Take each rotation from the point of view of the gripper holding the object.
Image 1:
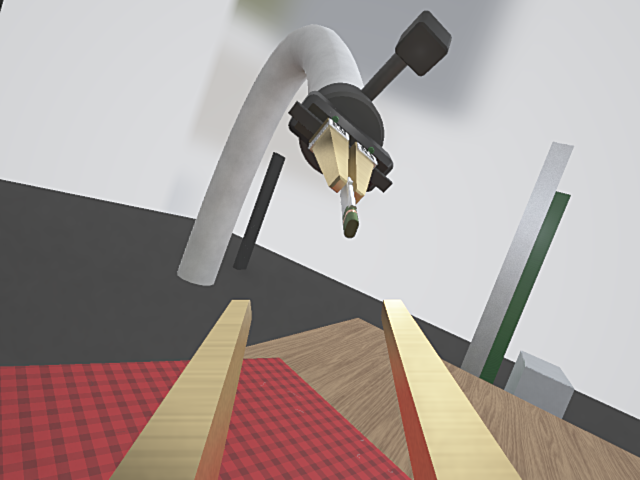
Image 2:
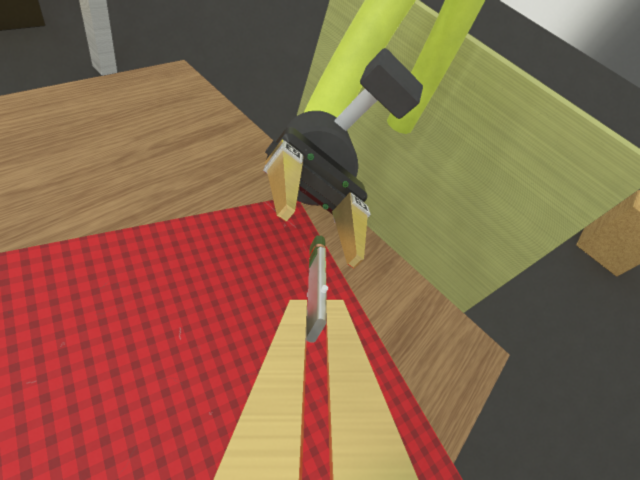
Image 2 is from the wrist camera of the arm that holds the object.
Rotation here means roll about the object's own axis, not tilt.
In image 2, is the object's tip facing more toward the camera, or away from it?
away

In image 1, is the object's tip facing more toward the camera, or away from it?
toward

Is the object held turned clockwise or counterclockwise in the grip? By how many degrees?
clockwise, 24°
